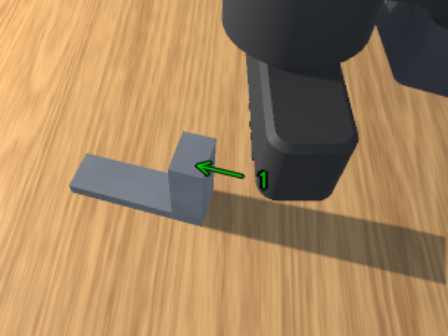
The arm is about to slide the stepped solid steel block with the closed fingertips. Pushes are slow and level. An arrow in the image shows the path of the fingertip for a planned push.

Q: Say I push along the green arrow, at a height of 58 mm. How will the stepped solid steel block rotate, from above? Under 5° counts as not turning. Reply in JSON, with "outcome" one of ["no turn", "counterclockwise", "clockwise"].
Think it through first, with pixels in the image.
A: The push goes from (242, 176) to (197, 165).
In the image, it goes mostly left.
The center of mass is at (168, 182). Projected to the push's height, it's at (165, 155).
The push's line passes through the center of mass.
Pushing left, through the center of mass, slides it with almost no turn.
Answer: {"outcome": "no turn"}
